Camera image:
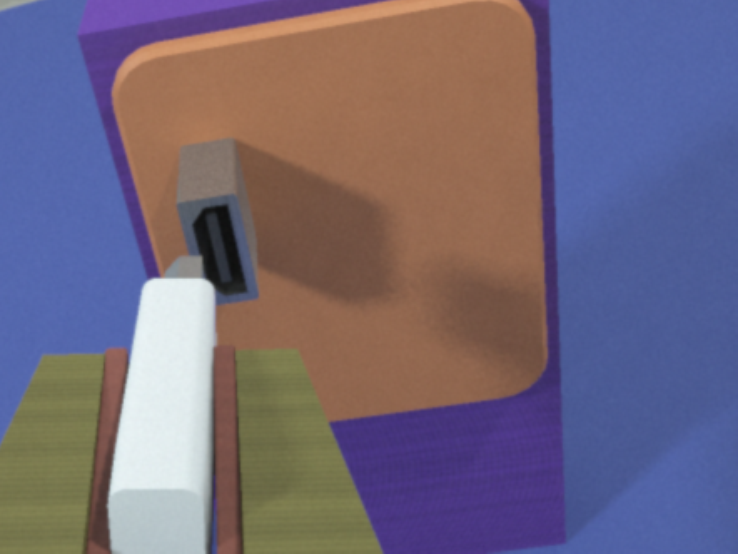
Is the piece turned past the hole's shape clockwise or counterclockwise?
clockwise
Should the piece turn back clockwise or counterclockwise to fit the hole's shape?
counterclockwise
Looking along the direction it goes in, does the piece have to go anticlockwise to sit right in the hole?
Yes
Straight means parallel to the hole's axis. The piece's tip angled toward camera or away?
away
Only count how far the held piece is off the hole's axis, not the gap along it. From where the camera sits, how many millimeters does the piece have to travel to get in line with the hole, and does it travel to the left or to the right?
4 mm, to the right
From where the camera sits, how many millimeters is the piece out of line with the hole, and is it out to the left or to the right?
4 mm, to the left
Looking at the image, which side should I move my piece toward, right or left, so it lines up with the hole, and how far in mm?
Right, 4 mm
